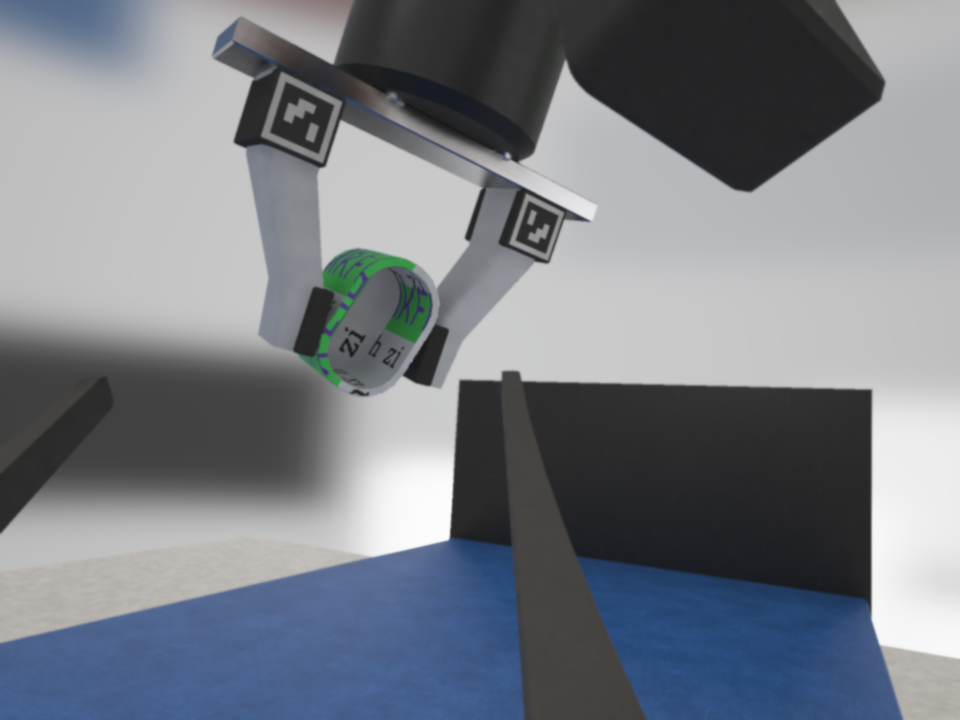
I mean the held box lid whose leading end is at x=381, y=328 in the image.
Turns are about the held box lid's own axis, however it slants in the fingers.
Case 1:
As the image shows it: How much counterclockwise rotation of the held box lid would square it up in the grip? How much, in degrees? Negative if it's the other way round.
16
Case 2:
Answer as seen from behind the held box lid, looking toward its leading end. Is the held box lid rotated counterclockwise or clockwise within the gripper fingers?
Counterclockwise
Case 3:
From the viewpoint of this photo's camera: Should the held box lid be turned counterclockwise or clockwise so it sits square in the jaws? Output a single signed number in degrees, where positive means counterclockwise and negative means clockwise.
16
